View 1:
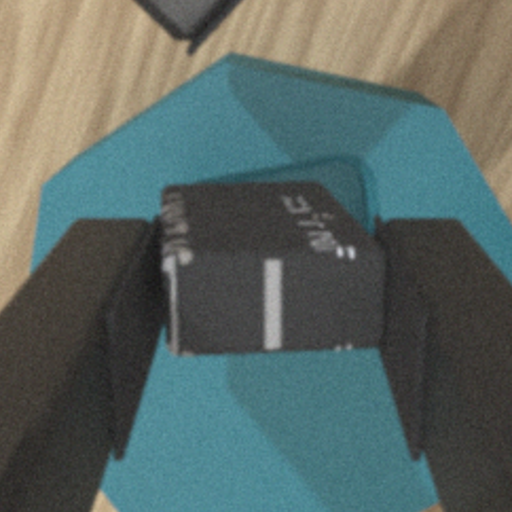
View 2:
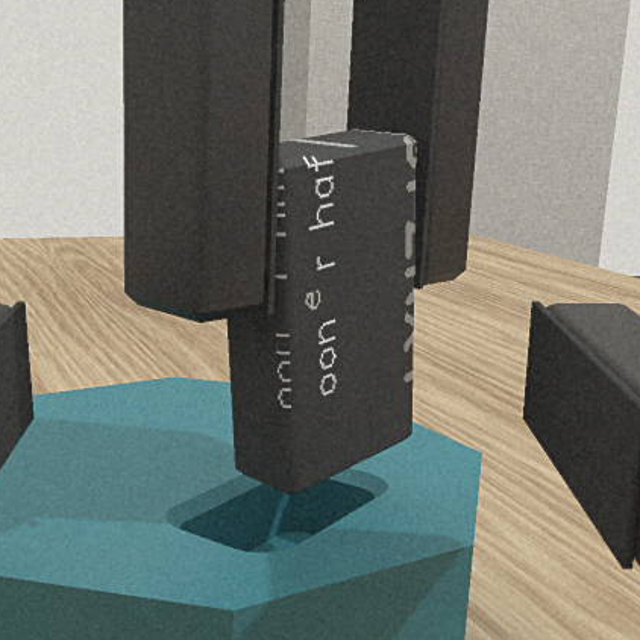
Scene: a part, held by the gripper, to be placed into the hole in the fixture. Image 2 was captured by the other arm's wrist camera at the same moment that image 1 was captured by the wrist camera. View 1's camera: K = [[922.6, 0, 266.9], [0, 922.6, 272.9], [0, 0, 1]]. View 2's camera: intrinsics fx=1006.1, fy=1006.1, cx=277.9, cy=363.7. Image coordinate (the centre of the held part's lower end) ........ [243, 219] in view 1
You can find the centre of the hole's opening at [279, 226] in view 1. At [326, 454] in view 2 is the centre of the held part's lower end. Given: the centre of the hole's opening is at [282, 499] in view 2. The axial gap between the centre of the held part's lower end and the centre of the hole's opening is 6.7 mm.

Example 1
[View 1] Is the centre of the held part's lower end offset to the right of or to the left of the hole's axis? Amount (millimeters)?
6.3 mm left
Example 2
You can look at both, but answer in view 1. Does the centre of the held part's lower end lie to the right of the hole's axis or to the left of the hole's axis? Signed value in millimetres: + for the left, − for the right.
6.3
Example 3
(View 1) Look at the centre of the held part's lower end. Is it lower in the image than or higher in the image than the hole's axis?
higher
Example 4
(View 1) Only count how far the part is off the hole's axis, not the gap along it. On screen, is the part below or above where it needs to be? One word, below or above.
above
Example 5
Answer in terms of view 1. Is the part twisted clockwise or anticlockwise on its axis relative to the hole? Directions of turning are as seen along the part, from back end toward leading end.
clockwise
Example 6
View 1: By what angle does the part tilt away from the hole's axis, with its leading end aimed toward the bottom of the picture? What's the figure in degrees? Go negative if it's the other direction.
1.1
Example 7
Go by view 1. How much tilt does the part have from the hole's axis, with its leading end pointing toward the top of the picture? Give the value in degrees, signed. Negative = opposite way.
-1.1
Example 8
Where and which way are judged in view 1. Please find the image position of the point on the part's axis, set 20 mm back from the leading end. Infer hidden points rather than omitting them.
[255, 248]
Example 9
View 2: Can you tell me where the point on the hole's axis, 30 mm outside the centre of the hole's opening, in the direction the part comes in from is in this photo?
[289, 308]
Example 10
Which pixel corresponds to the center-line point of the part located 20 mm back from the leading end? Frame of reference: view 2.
[323, 332]
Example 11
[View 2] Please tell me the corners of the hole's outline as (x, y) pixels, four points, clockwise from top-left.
[167, 517], [294, 457], [385, 482], [266, 552]
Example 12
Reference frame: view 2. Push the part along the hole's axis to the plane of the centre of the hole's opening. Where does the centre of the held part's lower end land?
[324, 494]
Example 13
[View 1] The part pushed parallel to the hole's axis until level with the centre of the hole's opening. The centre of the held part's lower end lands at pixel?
[244, 210]
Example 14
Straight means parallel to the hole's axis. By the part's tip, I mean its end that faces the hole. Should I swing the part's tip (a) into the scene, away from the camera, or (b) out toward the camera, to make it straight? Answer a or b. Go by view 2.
b
